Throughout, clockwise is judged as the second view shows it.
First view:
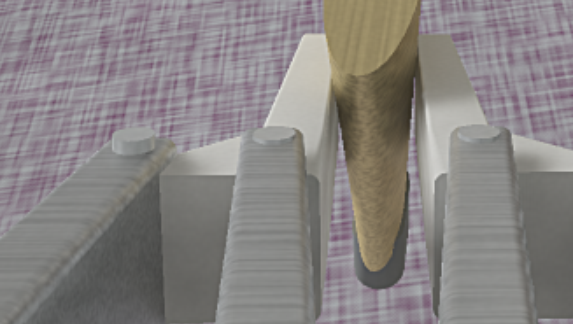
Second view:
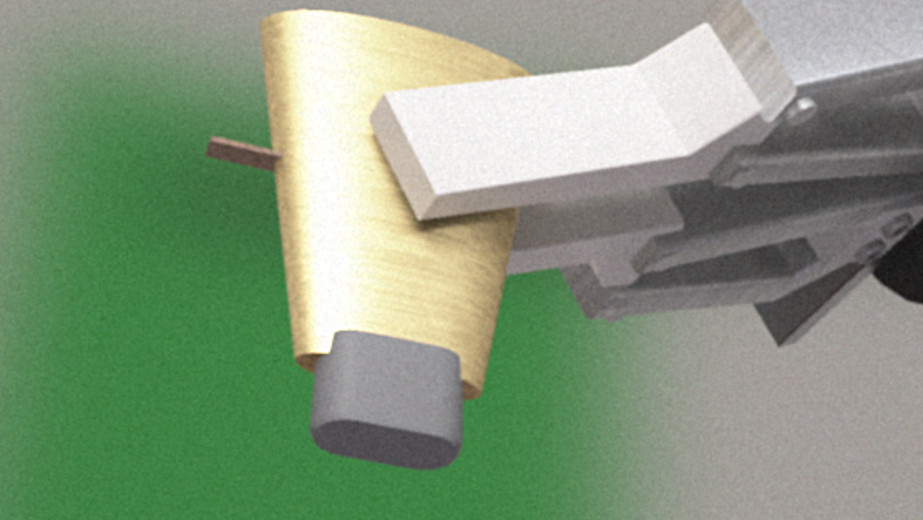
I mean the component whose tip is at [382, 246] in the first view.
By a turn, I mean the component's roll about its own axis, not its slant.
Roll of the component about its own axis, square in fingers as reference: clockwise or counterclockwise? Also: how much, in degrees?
Counterclockwise, 6°
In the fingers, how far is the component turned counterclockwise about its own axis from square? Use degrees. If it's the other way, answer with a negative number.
+6
